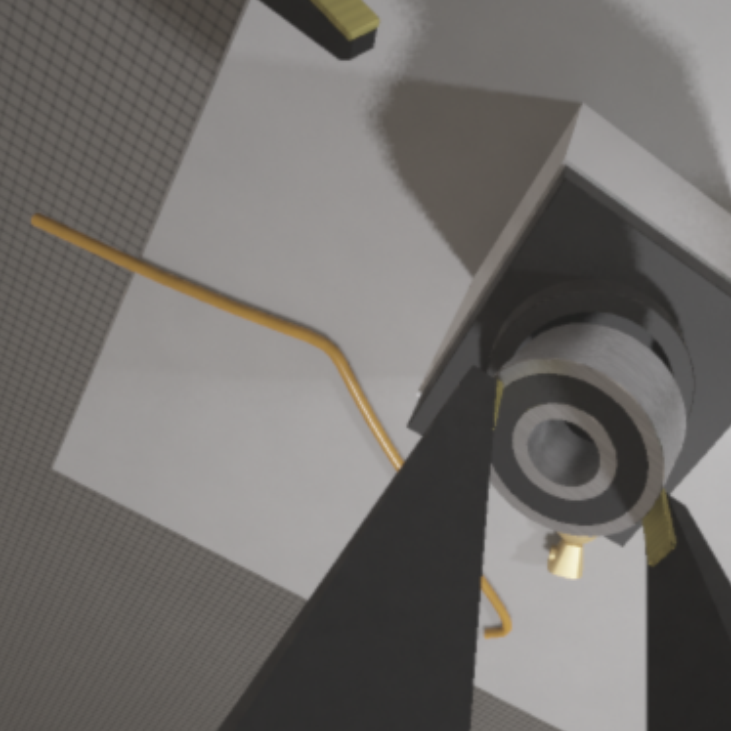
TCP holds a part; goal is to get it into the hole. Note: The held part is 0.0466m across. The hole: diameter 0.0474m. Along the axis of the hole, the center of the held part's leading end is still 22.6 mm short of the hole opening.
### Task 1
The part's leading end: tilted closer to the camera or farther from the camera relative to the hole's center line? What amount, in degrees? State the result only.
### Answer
Closer, 1.4 degrees

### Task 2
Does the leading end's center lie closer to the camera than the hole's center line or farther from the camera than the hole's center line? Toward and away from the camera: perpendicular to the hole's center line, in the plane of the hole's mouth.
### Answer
Closer

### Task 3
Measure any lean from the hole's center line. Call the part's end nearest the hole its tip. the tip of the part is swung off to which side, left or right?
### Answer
right
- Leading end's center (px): (593, 412)
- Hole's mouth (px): (590, 393)
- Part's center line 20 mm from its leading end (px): (563, 453)
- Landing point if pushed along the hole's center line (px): (591, 375)
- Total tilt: 21.1 degrees
